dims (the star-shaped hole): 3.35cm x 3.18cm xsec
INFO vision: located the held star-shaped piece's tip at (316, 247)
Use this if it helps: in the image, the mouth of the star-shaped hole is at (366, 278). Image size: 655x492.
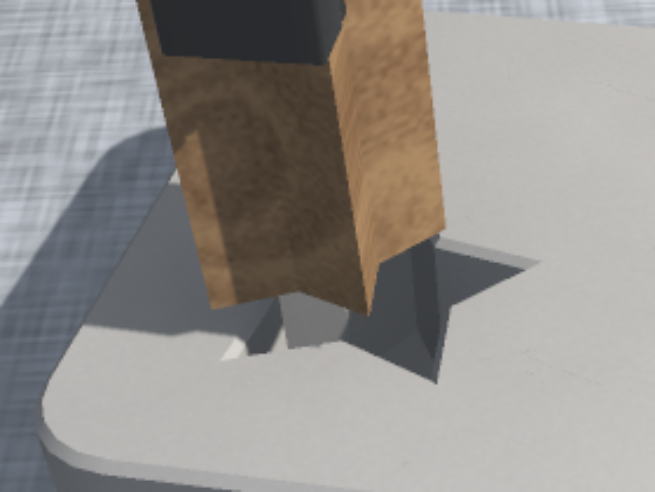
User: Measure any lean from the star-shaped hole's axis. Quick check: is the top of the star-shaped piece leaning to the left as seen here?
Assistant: Yes.
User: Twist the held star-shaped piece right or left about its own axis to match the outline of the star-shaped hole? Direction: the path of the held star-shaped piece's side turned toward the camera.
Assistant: left
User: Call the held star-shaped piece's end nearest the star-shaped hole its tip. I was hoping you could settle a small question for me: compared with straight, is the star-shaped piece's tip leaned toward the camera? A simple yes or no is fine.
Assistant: Yes
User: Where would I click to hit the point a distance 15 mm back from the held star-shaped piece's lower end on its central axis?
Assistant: (293, 122)
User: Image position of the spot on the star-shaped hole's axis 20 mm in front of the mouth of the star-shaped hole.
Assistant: (347, 116)
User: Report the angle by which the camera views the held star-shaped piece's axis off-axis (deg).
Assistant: 56
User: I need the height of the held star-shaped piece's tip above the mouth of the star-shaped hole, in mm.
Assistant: 4.3
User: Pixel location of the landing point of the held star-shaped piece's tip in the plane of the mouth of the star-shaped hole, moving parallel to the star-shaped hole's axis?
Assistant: (320, 280)
